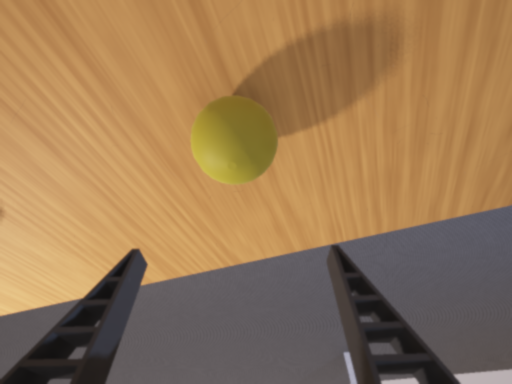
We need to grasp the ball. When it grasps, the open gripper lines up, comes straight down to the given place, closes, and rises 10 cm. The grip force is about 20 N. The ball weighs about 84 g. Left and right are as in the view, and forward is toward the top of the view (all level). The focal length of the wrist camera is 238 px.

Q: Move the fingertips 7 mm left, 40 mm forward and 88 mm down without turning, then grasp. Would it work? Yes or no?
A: No

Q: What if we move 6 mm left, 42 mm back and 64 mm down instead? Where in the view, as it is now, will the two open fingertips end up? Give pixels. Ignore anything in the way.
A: [182, 216] and [289, 214]

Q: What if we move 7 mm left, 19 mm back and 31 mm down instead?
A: [160, 230] and [297, 227]

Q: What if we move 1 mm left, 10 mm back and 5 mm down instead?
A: [152, 259] and [320, 257]

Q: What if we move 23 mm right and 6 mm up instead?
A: [193, 268] and [386, 264]
